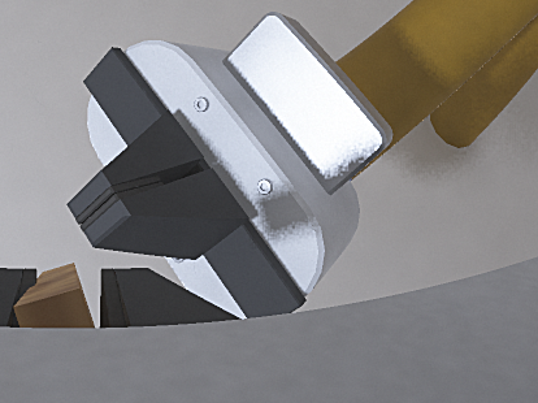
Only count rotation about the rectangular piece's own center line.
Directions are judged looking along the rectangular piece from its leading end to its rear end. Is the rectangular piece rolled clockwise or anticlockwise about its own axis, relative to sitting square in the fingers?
clockwise

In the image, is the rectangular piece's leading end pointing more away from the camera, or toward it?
away
